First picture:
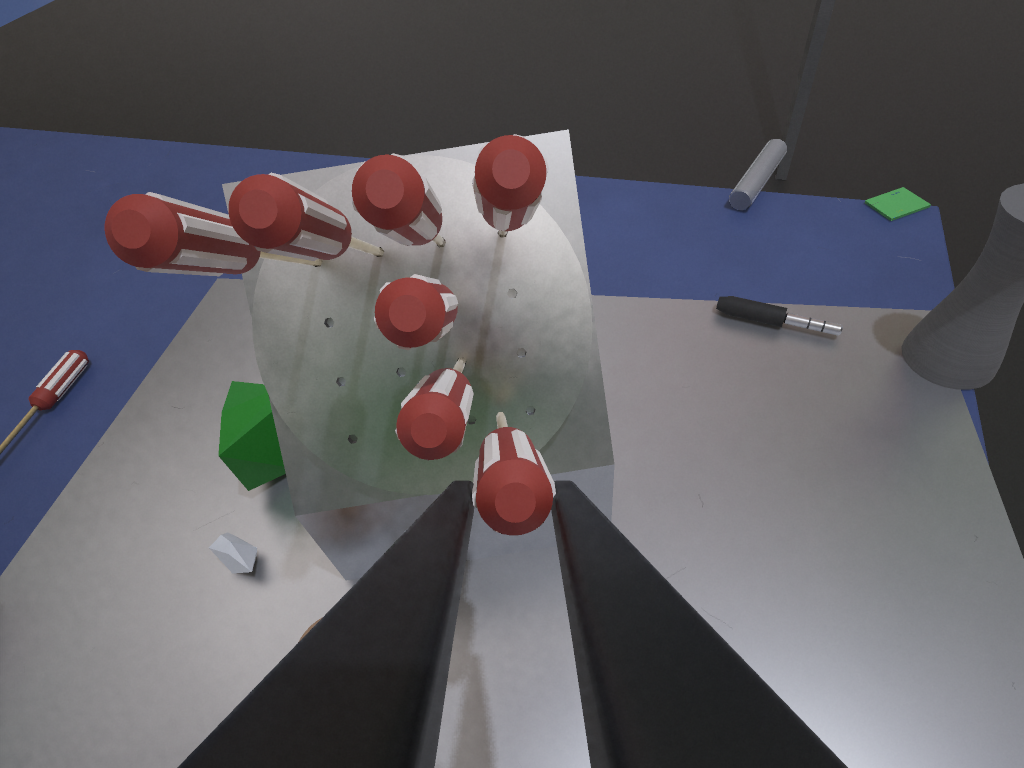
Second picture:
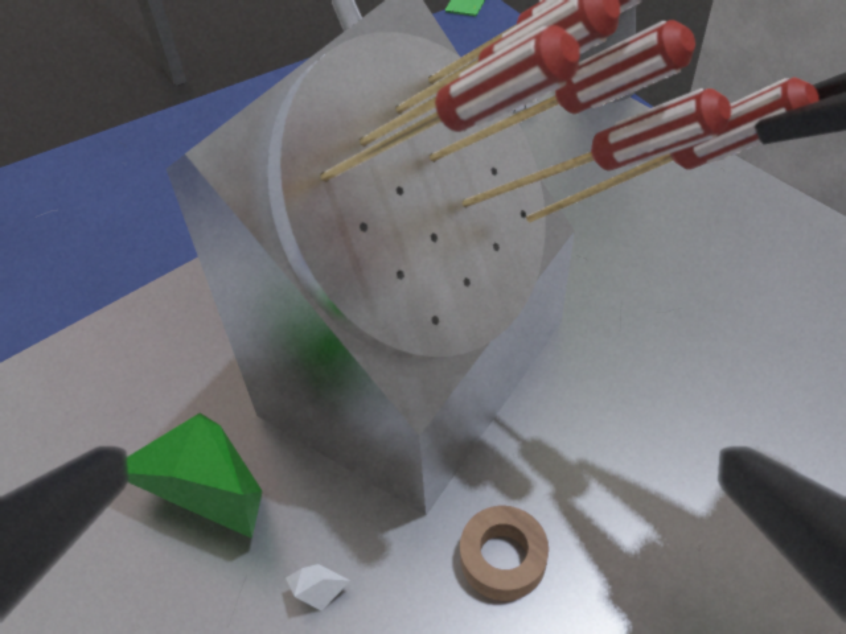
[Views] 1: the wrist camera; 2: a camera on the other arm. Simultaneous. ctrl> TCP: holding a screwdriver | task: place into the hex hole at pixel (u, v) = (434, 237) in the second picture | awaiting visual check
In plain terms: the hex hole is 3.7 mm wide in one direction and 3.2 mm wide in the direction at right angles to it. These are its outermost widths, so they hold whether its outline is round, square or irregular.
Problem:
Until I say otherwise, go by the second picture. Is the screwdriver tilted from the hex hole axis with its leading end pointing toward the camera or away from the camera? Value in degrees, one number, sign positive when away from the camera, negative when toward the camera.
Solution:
+1
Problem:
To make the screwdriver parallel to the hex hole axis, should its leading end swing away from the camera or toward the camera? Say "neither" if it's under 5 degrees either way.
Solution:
neither
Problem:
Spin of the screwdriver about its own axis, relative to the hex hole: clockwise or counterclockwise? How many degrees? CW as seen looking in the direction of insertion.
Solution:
Unclear from this view: somewhere between 15 degrees clockwise and 12 degrees counterclockwise. A closer look or another angle would help.
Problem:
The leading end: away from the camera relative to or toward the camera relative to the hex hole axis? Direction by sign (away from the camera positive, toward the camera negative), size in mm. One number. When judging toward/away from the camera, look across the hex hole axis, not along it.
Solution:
+37.0
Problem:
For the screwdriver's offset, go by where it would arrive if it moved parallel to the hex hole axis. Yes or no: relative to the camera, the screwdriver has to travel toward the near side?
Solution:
Yes
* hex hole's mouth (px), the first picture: (401, 372)
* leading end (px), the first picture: (500, 416)
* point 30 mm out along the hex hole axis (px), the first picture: (386, 384)
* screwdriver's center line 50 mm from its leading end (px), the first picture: (504, 440)
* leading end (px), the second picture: (528, 219)
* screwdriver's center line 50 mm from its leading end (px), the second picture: (633, 173)
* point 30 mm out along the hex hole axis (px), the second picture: (490, 218)
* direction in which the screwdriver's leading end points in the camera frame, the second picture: [-0.57, 0.20, 0.80]
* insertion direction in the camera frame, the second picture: [-0.60, 0.13, 0.79]
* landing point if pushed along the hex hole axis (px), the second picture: (507, 225)
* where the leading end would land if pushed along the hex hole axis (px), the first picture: (500, 409)
